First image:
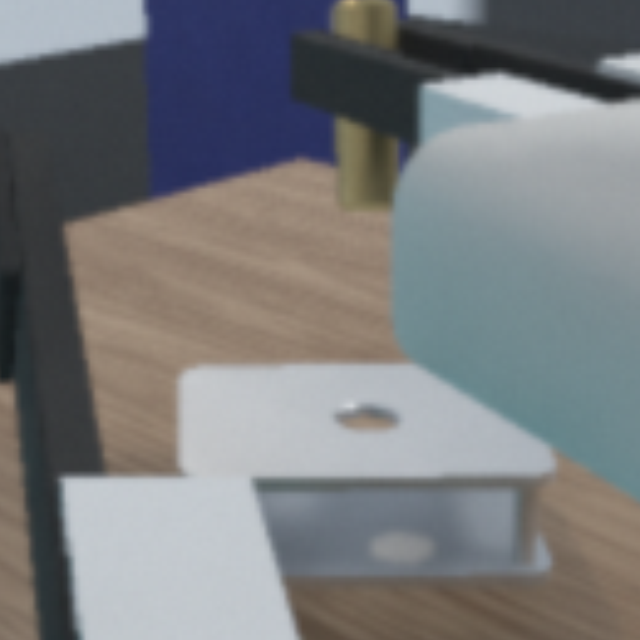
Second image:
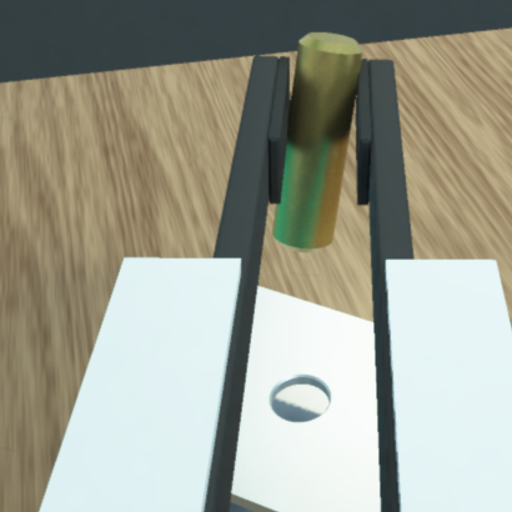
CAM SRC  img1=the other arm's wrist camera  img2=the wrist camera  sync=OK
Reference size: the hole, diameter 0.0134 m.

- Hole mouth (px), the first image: (367, 417)
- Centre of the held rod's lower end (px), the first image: (368, 212)
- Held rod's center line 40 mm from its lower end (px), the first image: (364, 16)
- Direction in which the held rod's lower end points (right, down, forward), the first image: [0.02, 1.00, -0.01]
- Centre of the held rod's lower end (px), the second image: (301, 242)
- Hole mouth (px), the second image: (300, 397)
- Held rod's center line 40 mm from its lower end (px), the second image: (329, 55)
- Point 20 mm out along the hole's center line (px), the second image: (300, 333)
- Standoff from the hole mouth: 45.3 mm
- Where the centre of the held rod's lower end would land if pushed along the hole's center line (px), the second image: (300, 397)
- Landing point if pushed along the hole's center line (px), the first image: (367, 417)

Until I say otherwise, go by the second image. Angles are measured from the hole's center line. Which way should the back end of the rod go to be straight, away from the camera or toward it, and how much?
Toward the camera, 14 degrees.

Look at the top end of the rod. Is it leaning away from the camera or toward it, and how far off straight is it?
Away from the camera, 14 degrees

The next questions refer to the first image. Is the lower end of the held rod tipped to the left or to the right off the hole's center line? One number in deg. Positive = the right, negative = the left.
1
